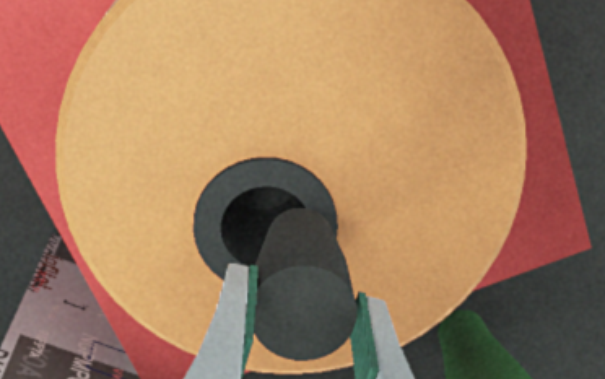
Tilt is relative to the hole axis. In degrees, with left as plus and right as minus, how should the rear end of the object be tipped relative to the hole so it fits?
-2°

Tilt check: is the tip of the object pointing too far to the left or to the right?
right

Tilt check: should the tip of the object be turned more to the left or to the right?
left

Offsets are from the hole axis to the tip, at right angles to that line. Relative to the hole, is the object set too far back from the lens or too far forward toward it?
Too far back from the lens, 1.7 mm.

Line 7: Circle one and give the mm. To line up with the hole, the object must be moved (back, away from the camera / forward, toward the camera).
Forward, toward the camera, 1.7 mm

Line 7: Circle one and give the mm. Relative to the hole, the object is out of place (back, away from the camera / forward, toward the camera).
Back, away from the camera, 1.7 mm

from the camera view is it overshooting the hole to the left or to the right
to the right

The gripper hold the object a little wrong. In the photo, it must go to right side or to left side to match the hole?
Left side
